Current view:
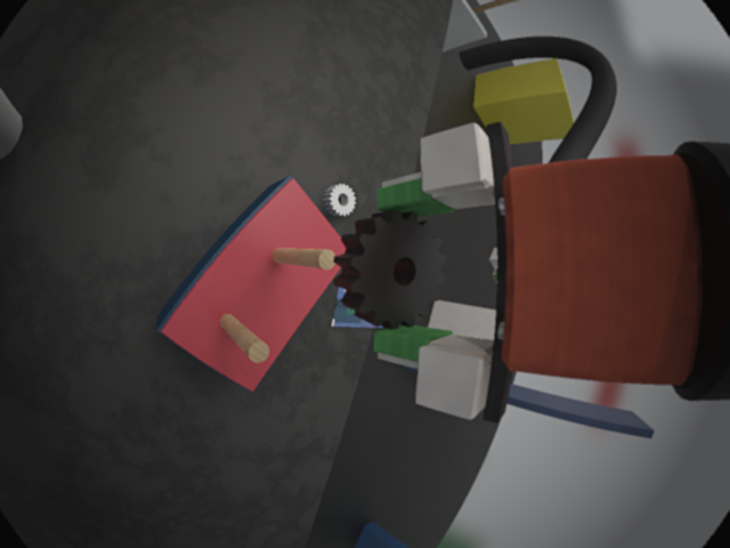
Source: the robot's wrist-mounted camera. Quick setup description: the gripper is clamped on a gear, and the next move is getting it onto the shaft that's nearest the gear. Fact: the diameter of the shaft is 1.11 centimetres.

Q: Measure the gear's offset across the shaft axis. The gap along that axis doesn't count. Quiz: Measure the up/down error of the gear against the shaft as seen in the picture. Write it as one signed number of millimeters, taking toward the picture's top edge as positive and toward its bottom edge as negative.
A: -1.5 mm
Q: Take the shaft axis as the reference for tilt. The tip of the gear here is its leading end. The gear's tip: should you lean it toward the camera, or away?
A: toward
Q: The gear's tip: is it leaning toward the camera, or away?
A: away
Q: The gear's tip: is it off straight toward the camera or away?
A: Away, by 12°.
